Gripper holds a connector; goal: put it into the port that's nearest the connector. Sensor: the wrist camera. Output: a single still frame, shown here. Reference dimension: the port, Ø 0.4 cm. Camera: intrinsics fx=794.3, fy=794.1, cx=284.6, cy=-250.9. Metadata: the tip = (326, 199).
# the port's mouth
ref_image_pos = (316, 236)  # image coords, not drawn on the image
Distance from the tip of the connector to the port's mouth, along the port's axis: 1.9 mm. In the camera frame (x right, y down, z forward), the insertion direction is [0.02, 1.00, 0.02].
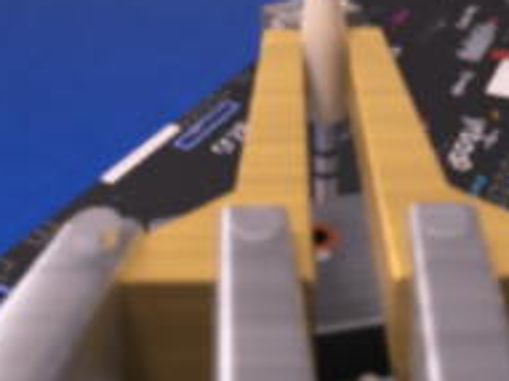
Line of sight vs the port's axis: 57°
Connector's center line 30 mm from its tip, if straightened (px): (323, 13)
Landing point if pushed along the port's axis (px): (326, 211)
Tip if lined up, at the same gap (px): (316, 224)
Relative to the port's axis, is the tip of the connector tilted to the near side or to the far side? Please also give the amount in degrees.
0°
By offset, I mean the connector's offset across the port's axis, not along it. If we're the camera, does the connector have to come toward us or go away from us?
toward us
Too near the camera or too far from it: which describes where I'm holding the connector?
Too far from it.
